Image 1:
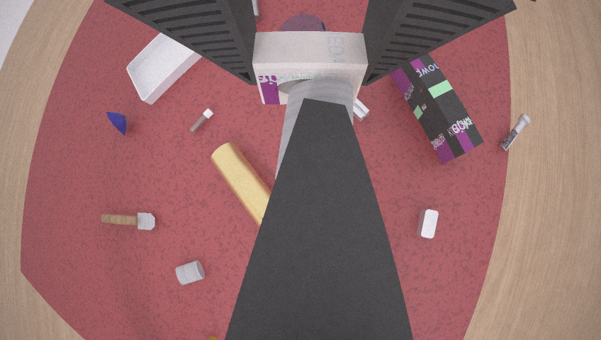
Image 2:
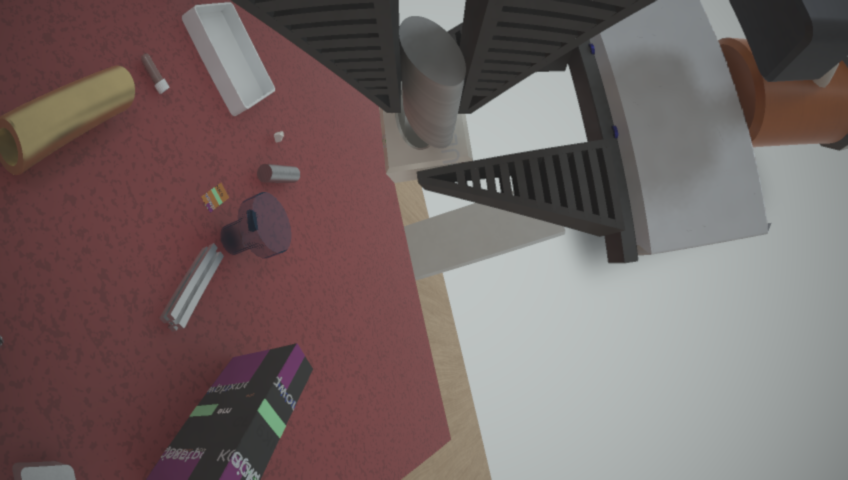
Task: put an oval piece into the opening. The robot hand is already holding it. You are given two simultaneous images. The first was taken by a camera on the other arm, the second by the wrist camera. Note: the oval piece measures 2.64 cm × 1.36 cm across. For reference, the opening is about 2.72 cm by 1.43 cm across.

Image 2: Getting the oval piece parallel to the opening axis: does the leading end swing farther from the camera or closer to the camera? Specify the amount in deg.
farther, 5 degrees
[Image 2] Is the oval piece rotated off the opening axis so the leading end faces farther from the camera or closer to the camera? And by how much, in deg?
closer, 5 degrees
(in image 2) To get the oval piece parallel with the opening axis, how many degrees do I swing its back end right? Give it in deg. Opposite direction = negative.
-9
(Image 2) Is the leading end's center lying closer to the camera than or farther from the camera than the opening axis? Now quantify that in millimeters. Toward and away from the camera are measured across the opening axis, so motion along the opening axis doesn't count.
closer, 4.2 mm
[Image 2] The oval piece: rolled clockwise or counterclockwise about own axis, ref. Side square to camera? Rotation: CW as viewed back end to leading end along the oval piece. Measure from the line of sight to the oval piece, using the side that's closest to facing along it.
counterclockwise
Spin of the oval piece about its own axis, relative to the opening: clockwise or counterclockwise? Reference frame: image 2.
counterclockwise
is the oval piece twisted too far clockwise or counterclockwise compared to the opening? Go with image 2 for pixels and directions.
counterclockwise
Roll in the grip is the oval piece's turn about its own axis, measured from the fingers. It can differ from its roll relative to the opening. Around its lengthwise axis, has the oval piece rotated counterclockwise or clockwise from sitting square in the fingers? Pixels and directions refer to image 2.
counterclockwise
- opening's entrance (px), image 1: (310, 89)
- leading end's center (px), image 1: (320, 90)
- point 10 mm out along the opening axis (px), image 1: (310, 111)
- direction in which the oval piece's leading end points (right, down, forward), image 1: [0.11, -0.91, 0.40]
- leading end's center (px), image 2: (427, 117)
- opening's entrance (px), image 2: (417, 111)
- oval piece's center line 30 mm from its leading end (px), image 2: (430, 66)
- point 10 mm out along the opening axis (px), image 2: (413, 100)
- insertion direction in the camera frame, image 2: [0.12, 0.07, 0.99]
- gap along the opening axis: 2.2 mm
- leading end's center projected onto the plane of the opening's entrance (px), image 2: (428, 119)
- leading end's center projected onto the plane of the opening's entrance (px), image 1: (320, 85)
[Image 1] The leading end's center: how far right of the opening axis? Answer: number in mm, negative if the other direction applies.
3.9
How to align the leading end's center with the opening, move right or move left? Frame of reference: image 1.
left
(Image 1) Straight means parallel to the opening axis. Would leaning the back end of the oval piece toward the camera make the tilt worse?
Yes
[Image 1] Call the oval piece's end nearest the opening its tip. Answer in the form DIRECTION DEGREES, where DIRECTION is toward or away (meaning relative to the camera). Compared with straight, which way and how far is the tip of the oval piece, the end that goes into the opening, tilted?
away 9
